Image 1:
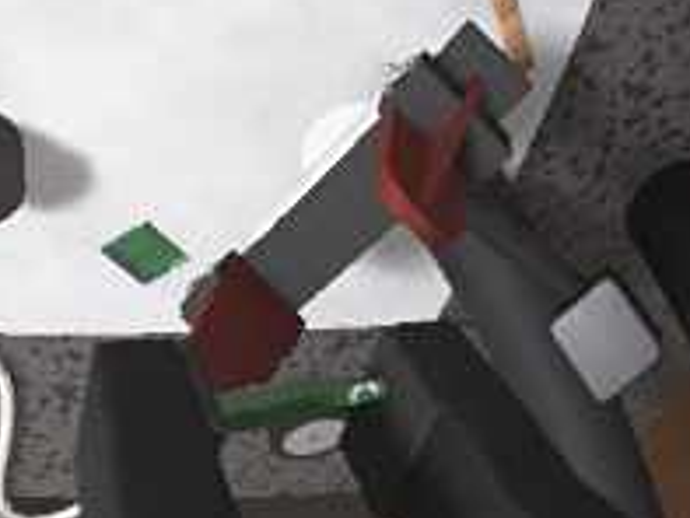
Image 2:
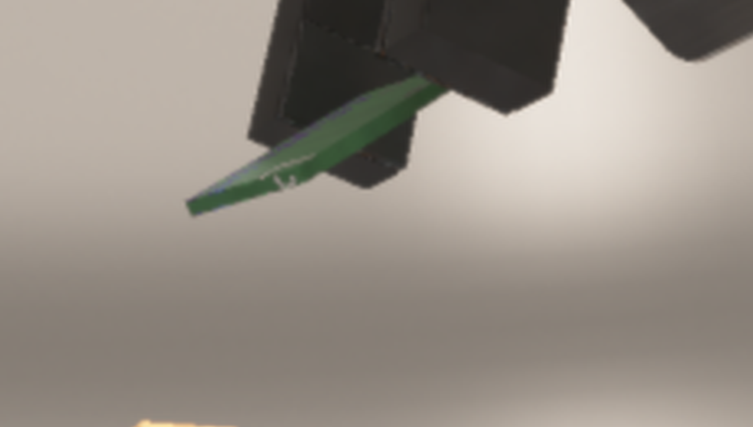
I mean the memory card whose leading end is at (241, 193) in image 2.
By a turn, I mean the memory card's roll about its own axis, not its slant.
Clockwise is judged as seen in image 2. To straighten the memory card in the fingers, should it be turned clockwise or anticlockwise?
Anticlockwise
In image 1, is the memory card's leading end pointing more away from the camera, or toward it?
Away
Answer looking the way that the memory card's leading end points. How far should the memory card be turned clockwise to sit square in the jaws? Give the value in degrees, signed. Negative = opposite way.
7
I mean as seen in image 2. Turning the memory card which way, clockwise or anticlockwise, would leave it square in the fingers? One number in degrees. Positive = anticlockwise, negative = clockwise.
7
